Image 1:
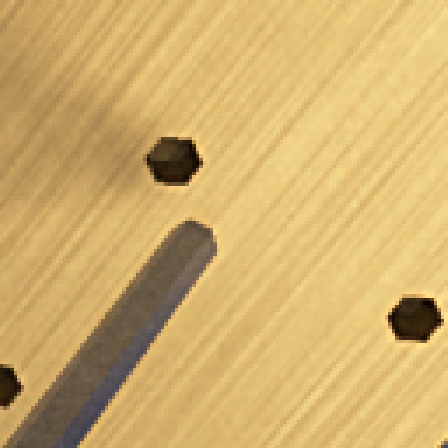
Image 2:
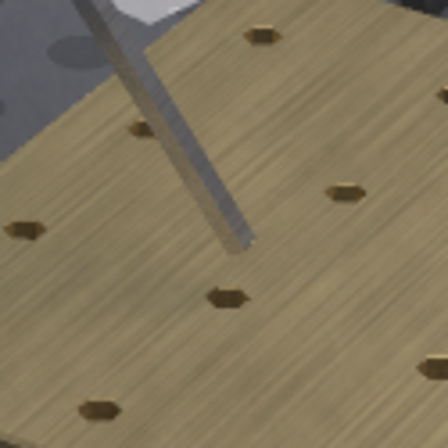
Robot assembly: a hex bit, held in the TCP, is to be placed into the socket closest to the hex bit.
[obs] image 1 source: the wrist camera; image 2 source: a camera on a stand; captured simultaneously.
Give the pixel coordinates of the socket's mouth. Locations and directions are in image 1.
[174, 161]
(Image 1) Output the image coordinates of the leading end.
[196, 238]
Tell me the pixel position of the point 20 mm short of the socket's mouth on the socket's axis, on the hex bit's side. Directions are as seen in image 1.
[200, 250]
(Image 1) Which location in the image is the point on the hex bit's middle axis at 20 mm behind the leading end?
[111, 352]
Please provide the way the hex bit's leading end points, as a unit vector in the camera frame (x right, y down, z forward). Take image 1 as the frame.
[0.51, -0.37, 0.77]
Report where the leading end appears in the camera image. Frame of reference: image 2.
[240, 243]
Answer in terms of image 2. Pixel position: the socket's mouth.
[227, 296]
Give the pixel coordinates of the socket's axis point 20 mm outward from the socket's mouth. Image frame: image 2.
[233, 159]
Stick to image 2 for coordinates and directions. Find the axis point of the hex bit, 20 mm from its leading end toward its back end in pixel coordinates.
[171, 130]
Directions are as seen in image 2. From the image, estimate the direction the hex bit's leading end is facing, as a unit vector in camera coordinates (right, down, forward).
[0.43, 0.68, 0.60]
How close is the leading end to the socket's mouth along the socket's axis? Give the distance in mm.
10 mm
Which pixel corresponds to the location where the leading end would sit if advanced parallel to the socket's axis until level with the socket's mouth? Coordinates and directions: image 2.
[237, 312]
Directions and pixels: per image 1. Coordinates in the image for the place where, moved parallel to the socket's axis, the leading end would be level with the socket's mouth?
[183, 194]
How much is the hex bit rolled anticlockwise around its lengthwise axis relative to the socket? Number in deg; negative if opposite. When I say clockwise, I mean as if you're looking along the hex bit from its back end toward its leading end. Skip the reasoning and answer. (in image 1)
-12
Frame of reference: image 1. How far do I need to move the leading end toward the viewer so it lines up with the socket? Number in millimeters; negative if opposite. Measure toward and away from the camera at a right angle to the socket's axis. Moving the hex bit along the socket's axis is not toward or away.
4
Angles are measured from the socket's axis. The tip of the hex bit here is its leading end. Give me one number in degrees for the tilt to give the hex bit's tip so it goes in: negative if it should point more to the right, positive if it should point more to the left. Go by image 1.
+29°
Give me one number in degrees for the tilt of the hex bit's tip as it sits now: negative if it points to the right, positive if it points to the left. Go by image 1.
-29°
